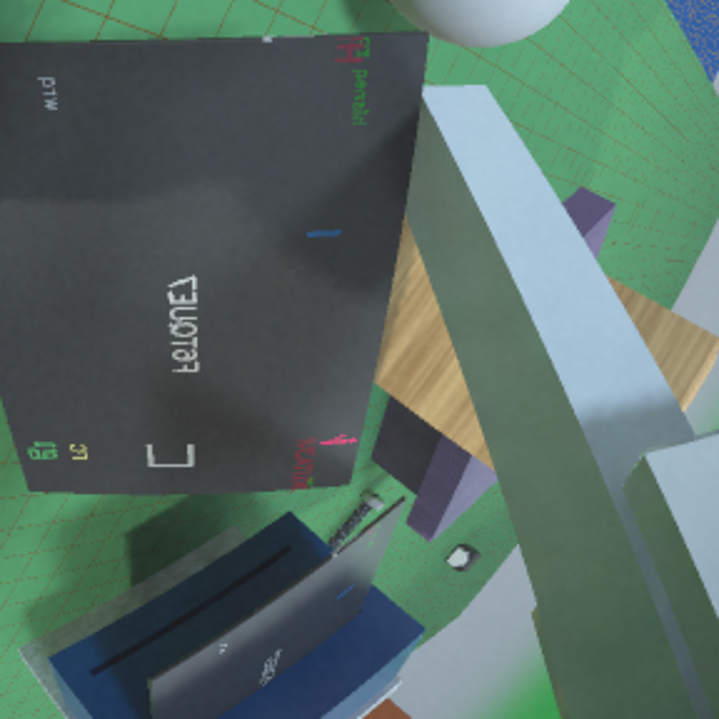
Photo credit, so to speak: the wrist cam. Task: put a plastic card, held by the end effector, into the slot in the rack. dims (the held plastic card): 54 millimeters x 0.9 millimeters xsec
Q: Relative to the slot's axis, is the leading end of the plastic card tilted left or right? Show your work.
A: Leading end at (189, 493)
50 mm back along its center line: (181, 292)
If it were straight, that would be at (192, 288)
The difference has a component of 11.0 px left
At about 7.92 px/mm, that's 11.0 / 7.92 = 1.4 mm
Its tail end leans asin(1.4 / 50) = 2° that way, so its leading end points right
So: Right

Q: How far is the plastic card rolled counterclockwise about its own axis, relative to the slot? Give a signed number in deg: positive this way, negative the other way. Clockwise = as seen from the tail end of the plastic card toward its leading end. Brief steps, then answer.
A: Across its leading end, its midline runs from (37, 490) to (341, 484)
Matched to the slot, that would run from (58, 568) to (302, 418)
So it's rolled about 37° clockwise
So: -37

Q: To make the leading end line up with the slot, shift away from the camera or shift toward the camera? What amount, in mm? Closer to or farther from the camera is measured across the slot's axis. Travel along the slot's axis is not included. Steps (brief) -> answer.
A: Leading end at (189, 493), slot at (196, 611)
Gap along the axis ≈ 55.1 mm
Pushed straight in, it lands at (186, 614)
Its miss has a component of 3.4 px toward the camera
Scale that way ≈ 3.85 px/mm
Offset = 3.4 / 3.85 = 0.9 mm
So: 0.9 mm away

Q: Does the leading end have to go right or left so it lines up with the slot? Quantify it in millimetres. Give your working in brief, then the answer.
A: Leading end at (189, 493), slot at (196, 611)
Gap along the axis ≈ 55.1 mm
Pushed straight in, it lands at (186, 614)
Its miss has a component of 9.4 px left
Scale that way ≈ 4.63 px/mm
Offset = 9.4 / 4.63 = 2.0 mm
So: 2.0 mm right

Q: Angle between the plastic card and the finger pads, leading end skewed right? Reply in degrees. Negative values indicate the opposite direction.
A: 2

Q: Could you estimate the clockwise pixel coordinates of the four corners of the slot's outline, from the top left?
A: (90, 669), (286, 546), (291, 550), (94, 675)

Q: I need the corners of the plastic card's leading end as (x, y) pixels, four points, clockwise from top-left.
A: (37, 488), (340, 482), (341, 486), (37, 492)
